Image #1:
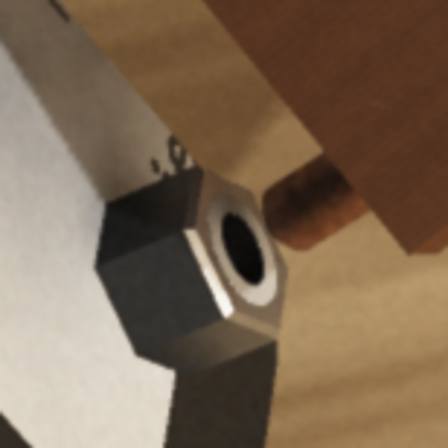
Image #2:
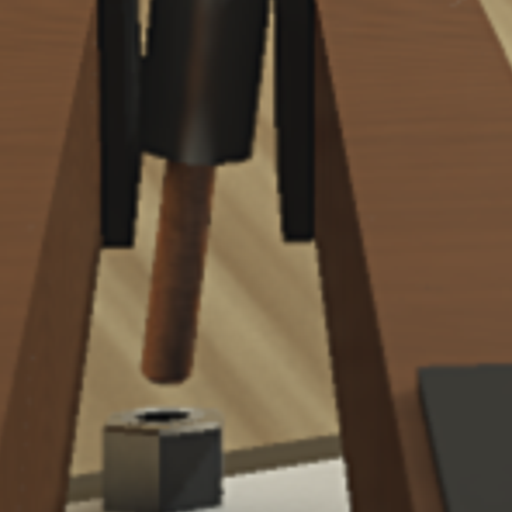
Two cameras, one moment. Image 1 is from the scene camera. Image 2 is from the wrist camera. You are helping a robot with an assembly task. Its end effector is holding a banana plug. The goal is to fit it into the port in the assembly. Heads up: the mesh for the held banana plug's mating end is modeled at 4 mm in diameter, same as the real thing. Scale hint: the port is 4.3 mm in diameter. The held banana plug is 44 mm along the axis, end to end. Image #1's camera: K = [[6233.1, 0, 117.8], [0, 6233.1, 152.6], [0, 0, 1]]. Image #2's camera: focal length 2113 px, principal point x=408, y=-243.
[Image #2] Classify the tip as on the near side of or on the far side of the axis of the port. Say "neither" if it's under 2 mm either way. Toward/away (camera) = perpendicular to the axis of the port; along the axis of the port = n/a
neither

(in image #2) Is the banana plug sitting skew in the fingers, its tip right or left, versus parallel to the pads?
Left

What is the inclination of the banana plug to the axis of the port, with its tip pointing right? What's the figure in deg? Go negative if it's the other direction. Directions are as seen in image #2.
-7

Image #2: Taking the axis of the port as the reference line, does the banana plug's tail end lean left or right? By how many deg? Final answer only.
Right, 7°

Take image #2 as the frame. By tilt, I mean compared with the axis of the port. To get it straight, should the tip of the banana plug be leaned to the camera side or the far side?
Lean it 9° to the camera side.

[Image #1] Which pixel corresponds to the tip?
x=280, y=223

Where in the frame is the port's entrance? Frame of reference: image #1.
x=242, y=249

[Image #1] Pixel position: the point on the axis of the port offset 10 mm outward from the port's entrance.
x=398, y=183

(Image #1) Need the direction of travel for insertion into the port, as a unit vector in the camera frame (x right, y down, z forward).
[-0.82, 0.36, 0.45]

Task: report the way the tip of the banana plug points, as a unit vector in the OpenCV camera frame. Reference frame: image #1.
[-0.69, 0.45, 0.57]

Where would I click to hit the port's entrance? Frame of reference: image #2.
x=163, y=416

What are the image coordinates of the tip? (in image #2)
x=165, y=379

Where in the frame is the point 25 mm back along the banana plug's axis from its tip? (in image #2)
x=203, y=59

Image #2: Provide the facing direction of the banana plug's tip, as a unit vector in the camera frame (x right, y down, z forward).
[-0.12, 0.99, 0.04]

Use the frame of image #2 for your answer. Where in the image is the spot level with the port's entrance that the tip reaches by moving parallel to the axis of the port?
x=165, y=417

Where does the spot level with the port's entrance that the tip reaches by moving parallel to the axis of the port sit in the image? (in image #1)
x=236, y=241
